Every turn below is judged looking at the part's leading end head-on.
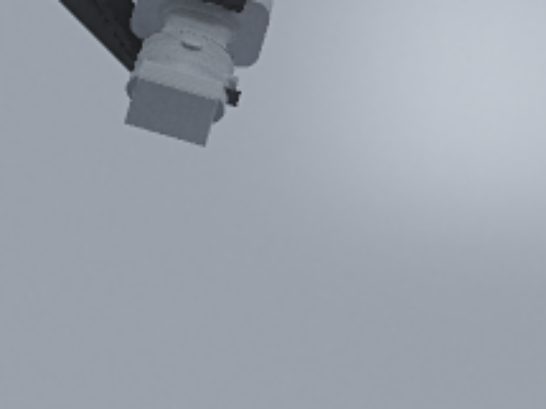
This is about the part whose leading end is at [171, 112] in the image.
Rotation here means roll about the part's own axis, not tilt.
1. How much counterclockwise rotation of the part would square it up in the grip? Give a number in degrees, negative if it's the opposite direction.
-26
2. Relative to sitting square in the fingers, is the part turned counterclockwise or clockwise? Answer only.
counterclockwise
